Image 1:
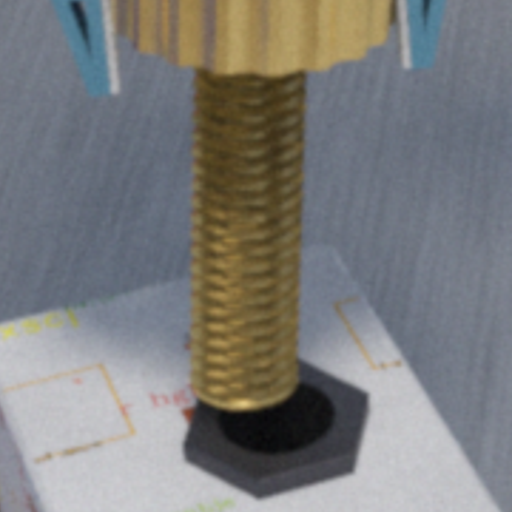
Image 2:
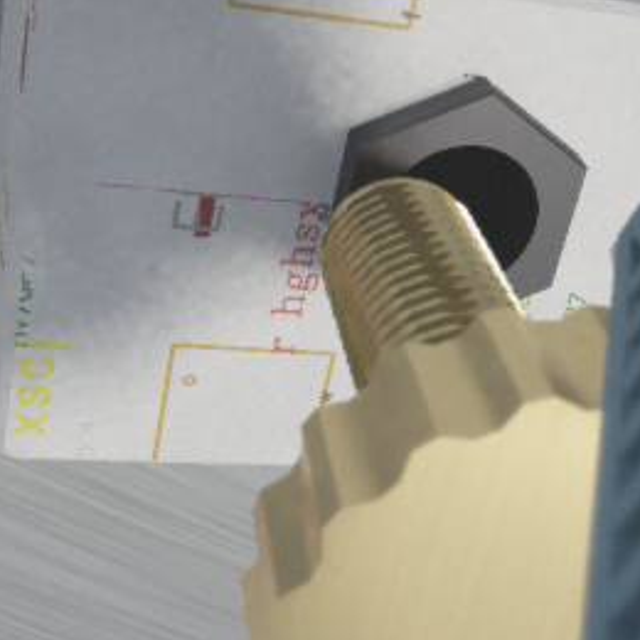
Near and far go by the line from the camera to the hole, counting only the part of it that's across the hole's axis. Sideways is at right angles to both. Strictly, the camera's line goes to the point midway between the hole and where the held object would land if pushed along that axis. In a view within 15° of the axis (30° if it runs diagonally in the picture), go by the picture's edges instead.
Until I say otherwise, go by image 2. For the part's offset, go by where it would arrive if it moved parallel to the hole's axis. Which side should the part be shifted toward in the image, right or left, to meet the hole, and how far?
Right, 8.6 mm

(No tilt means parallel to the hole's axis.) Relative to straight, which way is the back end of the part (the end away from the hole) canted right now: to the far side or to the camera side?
Camera side
